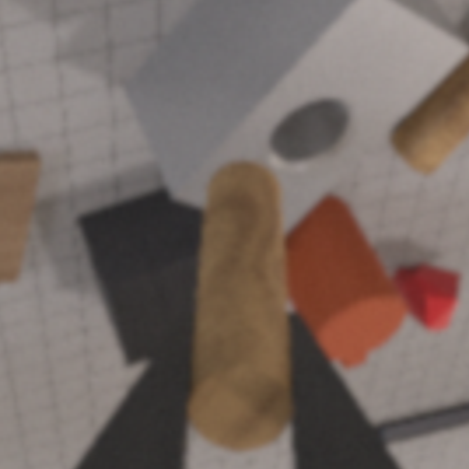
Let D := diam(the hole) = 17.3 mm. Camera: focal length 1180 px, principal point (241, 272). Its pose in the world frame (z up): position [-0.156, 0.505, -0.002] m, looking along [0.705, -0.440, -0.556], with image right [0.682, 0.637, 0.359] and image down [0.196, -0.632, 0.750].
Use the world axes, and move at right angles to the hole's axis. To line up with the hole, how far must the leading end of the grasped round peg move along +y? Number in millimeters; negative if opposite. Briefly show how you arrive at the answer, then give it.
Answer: Move right ≈ 17.1 mm, along [0.45, 0.89, 0.00]
Move farther from the camera ≈ 7.9 mm, along [0.89, -0.45, 0.00]
y: 17.1 × 0.89 + 7.9 × -0.45 = 11.7 mm
=> 11.7
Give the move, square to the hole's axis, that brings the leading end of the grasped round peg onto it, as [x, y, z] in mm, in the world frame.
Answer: [14.8, 11.6, 0.0]
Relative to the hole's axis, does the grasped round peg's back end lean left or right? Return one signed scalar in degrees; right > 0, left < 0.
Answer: -10
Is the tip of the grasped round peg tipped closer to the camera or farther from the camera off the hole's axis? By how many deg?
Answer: Farther, 30°
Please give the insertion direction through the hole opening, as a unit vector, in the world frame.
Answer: [0.00, 0.00, -1.00]
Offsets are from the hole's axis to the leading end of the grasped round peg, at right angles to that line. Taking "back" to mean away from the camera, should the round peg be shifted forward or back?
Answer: back
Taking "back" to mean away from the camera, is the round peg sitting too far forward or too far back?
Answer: too far forward
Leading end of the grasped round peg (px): (244, 194)
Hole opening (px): (312, 135)
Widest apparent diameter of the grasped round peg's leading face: 75 px
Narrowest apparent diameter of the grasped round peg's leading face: 67 px
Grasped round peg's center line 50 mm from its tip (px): (241, 336)
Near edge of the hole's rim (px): (300, 110)
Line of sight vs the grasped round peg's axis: 26°
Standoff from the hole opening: 10.7 mm
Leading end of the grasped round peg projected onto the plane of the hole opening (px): (224, 155)
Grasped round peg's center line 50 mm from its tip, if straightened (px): (352, 409)
